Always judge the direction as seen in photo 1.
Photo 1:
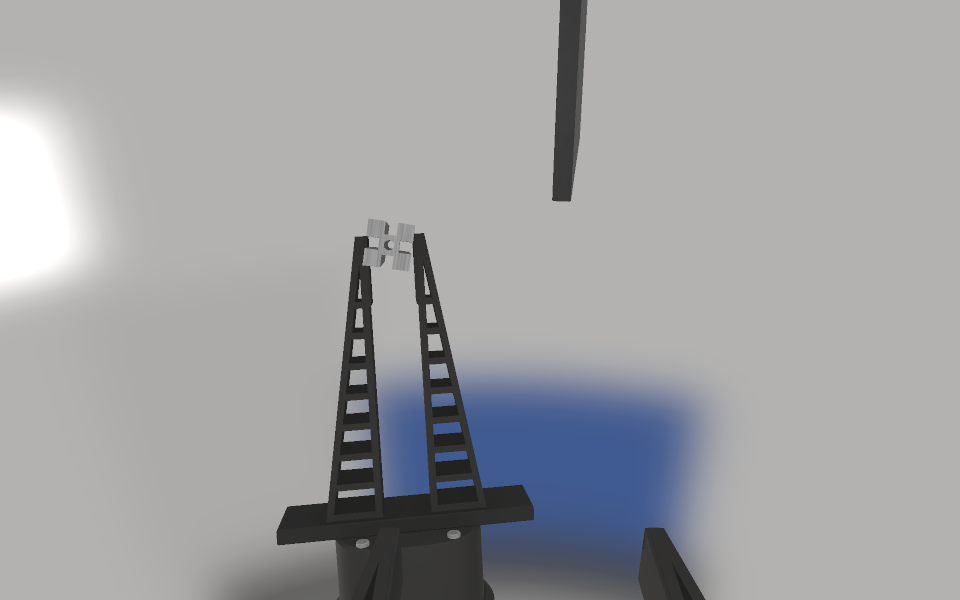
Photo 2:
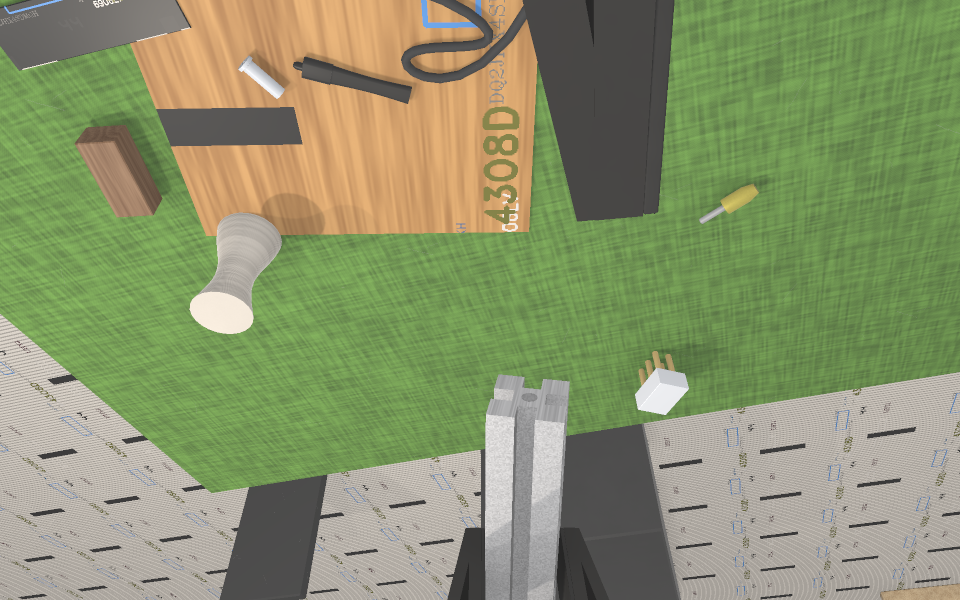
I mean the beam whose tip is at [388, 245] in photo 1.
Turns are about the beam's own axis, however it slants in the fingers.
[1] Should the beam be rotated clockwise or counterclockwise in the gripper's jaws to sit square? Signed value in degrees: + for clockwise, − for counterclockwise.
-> -11
